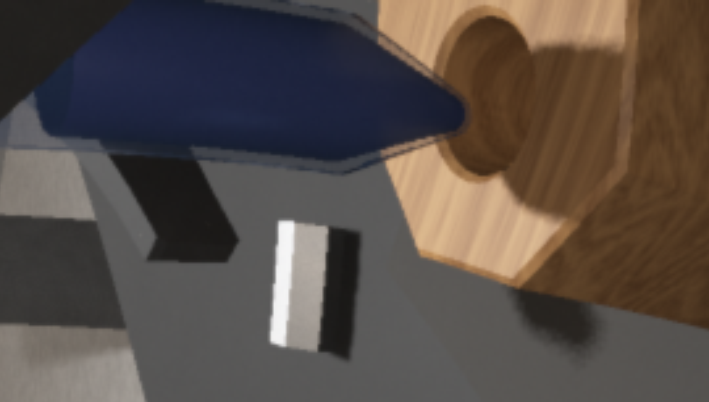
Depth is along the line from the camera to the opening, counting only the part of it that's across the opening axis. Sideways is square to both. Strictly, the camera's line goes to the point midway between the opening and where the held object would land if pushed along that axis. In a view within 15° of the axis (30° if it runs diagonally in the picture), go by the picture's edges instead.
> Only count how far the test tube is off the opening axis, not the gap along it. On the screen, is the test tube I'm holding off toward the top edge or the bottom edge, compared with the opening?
bottom

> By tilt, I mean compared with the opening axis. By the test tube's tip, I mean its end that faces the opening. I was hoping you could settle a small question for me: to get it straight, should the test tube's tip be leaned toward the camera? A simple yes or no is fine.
Yes

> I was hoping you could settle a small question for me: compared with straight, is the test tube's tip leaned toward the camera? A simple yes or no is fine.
No

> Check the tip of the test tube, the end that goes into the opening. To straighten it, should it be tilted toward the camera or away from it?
Toward the camera

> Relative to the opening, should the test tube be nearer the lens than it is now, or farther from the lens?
Nearer
